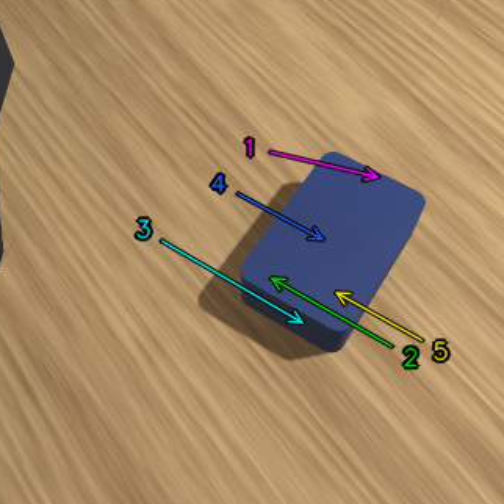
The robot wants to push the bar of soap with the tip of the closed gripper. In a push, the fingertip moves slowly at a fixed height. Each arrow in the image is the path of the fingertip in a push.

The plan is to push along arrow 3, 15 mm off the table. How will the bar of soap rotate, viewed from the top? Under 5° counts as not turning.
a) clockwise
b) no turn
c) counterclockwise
c
